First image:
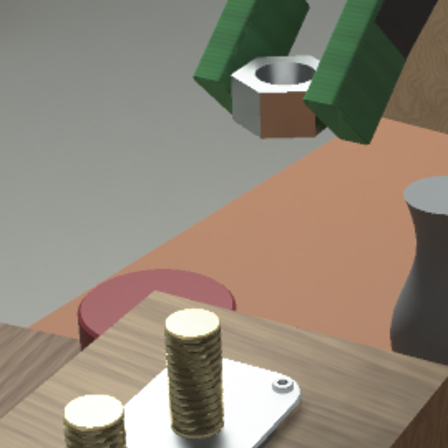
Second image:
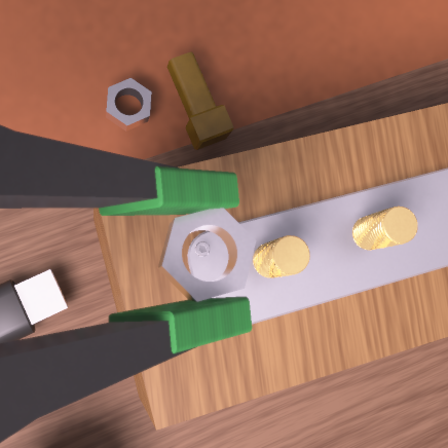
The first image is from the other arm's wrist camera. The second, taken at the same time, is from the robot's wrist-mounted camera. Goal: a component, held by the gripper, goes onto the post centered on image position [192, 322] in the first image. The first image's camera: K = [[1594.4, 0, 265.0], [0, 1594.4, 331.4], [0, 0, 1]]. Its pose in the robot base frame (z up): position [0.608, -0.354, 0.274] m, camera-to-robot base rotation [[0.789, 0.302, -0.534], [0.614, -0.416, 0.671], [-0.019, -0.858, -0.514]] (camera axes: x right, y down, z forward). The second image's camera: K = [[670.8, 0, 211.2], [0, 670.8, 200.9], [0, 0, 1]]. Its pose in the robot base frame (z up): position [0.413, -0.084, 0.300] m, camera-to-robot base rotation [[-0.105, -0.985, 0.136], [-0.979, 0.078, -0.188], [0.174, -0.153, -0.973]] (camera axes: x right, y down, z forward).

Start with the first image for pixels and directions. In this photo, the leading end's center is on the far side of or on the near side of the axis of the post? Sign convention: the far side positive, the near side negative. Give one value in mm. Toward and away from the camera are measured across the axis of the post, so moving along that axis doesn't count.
24.9
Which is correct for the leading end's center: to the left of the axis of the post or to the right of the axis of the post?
right
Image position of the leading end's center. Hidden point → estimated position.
(286, 119)
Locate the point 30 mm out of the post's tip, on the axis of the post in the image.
(185, 189)
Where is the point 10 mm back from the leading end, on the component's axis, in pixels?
(285, 74)
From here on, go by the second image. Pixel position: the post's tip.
(291, 254)
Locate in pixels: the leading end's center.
(202, 256)
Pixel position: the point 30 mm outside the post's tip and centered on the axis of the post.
(326, 245)
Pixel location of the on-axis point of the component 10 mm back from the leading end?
(209, 253)
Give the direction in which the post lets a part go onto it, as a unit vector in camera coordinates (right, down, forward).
[-0.17, 0.15, 0.97]
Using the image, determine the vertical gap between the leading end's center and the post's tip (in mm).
33.3 mm
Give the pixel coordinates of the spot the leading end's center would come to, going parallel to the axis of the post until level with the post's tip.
(183, 265)
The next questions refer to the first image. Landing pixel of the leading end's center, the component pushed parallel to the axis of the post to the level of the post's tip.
(288, 261)
